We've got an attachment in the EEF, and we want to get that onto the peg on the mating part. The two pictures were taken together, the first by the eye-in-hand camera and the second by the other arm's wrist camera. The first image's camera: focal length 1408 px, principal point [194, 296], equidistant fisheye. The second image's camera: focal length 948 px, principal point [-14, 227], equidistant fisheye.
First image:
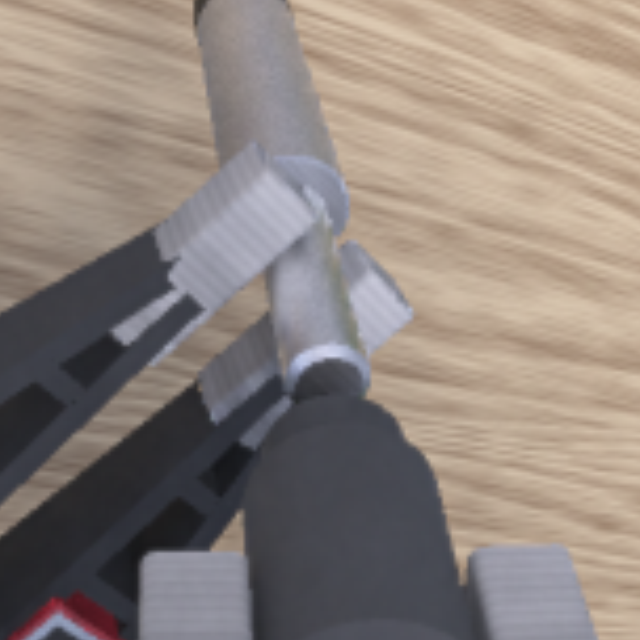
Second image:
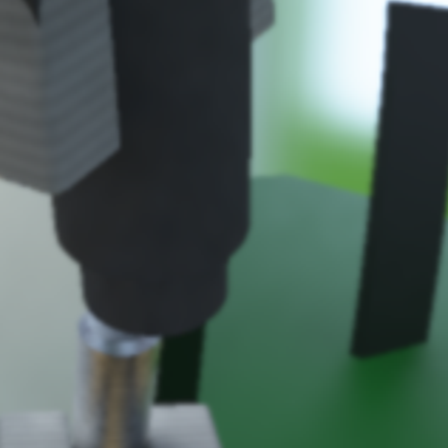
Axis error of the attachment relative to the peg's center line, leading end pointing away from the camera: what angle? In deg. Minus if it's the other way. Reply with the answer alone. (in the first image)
6

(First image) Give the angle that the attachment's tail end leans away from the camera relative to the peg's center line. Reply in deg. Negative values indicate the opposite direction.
-6

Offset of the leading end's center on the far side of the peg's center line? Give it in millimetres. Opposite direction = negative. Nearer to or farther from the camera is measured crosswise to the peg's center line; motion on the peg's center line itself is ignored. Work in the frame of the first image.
4

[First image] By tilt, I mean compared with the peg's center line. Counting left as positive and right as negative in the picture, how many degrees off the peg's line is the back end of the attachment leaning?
2°

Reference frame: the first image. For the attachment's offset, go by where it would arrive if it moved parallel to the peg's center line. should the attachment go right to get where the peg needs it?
yes

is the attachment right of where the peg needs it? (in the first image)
no
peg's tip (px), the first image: [329, 386]
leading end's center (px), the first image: [333, 454]
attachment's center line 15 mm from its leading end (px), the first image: [346, 539]
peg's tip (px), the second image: [120, 320]
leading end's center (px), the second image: [155, 290]
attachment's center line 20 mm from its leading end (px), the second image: [147, 130]
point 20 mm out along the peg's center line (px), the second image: [130, 173]
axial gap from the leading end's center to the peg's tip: 7 mm
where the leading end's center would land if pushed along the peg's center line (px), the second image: [150, 336]
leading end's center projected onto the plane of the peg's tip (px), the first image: [325, 416]
